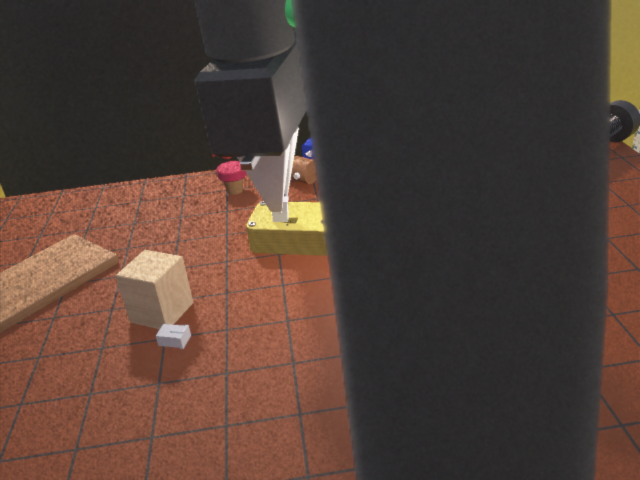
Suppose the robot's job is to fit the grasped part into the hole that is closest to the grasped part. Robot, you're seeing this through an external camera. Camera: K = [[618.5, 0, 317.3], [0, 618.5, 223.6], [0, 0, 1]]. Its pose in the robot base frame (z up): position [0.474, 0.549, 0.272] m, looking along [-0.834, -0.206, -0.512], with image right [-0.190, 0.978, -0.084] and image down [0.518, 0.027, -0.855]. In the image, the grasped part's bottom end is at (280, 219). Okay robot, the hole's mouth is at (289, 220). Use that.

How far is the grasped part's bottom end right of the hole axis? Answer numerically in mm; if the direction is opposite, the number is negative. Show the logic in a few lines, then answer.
Tip at (280, 219), hole at (289, 220)
Gap along the axis ≈ 0.5 mm
Pushed straight in, it lands at (280, 220)
Its miss has a component of 8.7 px left
Scale that way ≈ 1.26 px/mm
Offset = 8.7 / 1.26 = 6.9 mm
So: -6.9
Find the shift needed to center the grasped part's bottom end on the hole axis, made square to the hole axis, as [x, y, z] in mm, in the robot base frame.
[-0.2, 7.2, 0.0]
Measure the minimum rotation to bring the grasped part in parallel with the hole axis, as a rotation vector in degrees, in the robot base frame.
[3, 2, 0]
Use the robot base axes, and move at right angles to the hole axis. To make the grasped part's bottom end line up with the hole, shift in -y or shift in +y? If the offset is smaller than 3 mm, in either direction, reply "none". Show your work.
Move right ≈ 6.9 mm, along [-0.30, 0.95, 0.00]
Move away from the camera ≈ -2.0 mm, along [-0.95, -0.30, 0.00]
y: 6.9 × 0.95 + -2.0 × -0.3 = 7.2 mm
So: +y
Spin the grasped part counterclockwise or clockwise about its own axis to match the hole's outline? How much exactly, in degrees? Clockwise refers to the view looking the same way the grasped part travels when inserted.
Can't tell exactly from this view: probably between 30 degrees clockwise and 1 degree counterclockwise. I'd look again from closer, or from another side.
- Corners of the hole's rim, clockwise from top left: (283, 217), (298, 217), (296, 223), (280, 223)
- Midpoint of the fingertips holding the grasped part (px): (278, 206)
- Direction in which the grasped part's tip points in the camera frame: [0.03, 0.87, 0.50]
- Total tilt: 3 degrees
